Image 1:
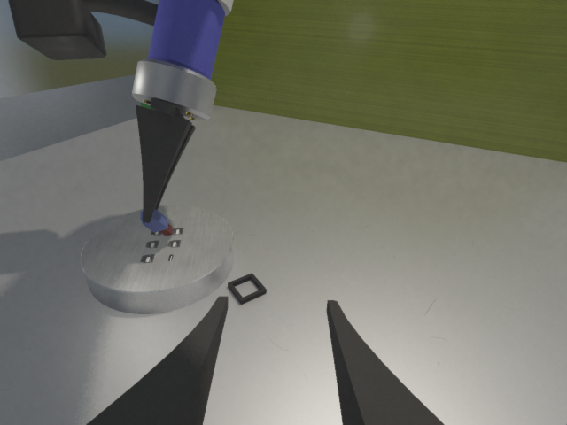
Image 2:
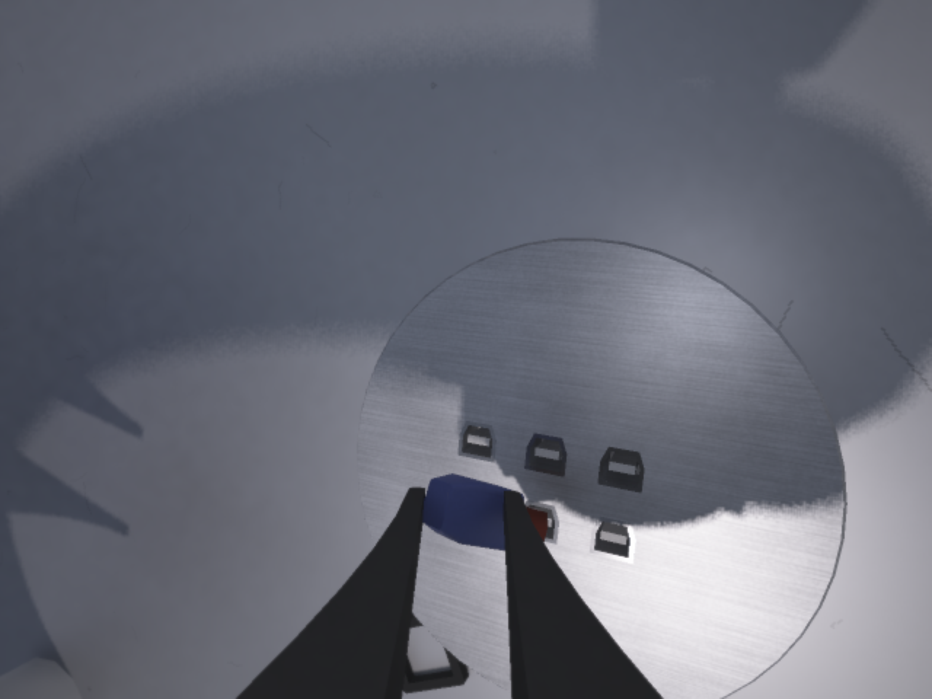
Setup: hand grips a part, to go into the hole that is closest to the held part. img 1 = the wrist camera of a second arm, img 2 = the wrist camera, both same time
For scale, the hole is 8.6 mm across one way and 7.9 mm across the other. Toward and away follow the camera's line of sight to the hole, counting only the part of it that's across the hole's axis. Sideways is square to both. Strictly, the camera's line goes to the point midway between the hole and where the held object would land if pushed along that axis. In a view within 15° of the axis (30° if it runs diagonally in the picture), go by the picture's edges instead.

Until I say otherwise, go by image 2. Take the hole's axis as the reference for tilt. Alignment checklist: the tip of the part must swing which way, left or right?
left
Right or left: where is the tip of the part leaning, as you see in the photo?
right
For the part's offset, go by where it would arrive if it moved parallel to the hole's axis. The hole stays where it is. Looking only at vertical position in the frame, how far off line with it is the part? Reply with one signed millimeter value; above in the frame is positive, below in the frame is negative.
+4 mm
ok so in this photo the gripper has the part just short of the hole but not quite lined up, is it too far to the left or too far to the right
too far to the right
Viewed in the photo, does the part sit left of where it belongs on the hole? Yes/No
No
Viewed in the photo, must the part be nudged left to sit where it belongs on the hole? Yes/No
Yes
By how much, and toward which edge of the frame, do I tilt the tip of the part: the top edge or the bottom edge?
22° toward the top edge
